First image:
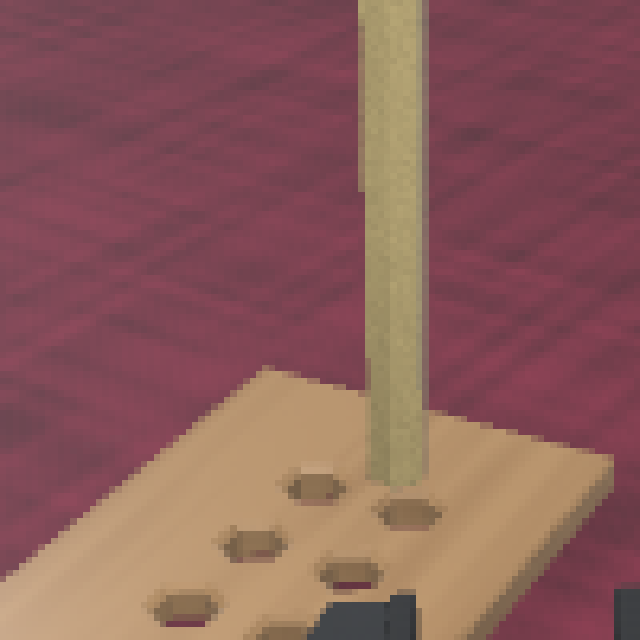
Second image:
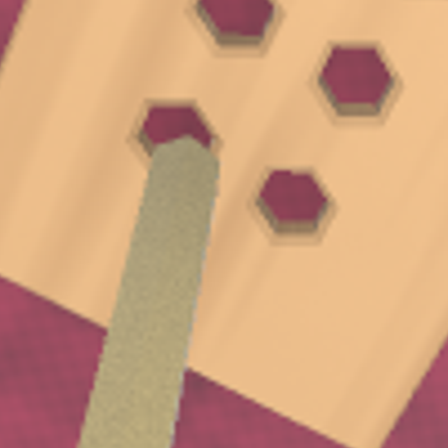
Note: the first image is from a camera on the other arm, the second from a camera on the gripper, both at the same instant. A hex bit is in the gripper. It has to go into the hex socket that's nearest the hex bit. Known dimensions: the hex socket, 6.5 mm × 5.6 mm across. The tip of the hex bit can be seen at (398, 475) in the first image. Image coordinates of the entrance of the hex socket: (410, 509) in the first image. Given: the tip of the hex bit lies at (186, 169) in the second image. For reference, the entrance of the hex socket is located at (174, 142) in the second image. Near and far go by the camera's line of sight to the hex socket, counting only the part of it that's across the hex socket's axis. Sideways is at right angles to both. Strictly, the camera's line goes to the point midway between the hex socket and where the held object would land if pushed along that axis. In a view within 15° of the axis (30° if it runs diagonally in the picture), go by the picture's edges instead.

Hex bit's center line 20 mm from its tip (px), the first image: (396, 296)
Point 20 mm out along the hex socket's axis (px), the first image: (408, 333)
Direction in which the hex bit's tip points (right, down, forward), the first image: [-0.03, 0.87, 0.49]
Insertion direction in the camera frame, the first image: [-0.03, 0.87, 0.49]
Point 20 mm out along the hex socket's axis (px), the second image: (150, 244)
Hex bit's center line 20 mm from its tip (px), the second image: (163, 277)
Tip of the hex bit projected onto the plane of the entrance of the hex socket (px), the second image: (190, 153)
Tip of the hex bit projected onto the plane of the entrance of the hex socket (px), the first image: (398, 504)
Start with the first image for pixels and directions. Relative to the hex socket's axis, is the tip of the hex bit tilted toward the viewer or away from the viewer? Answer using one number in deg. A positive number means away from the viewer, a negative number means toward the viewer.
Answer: 0
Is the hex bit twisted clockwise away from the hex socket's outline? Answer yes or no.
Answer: No
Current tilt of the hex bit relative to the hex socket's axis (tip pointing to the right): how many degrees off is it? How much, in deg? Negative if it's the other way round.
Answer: 0
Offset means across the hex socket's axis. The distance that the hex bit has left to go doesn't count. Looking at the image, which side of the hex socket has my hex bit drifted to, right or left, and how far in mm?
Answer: Left, 1 mm
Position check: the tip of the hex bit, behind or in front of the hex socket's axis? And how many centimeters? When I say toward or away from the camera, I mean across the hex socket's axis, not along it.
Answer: 0.1 cm behind
